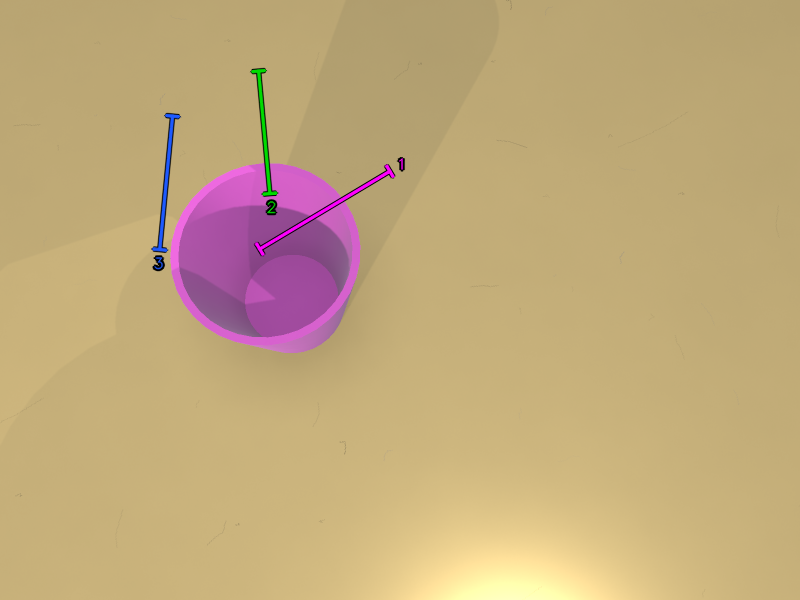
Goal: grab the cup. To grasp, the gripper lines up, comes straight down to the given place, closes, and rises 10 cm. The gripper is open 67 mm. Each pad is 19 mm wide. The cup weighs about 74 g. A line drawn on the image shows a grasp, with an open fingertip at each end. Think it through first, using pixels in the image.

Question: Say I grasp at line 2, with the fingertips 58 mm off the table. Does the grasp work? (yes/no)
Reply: Open fingertips: (258, 71) and (269, 193)
Way in: a finger hits the cup at (239, 170).
Answer: no
